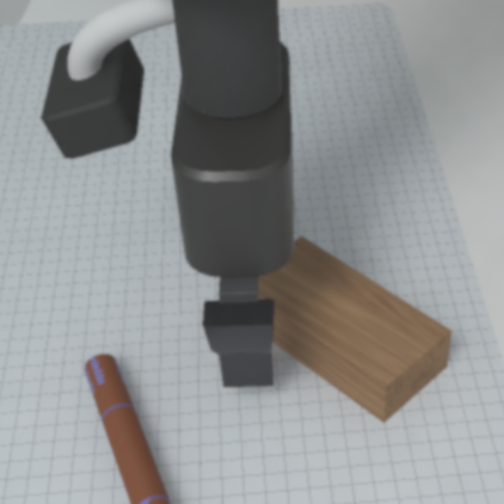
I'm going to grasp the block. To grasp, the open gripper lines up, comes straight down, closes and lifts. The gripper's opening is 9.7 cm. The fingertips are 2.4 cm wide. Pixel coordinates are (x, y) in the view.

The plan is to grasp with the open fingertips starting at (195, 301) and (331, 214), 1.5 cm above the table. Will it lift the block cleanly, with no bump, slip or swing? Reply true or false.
false
